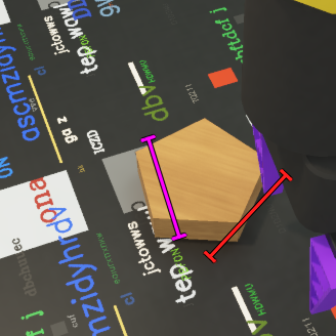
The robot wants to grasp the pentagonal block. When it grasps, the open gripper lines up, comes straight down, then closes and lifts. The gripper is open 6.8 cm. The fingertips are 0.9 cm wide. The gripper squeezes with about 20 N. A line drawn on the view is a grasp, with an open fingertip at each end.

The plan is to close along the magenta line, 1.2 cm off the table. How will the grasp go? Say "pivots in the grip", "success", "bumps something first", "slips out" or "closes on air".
success
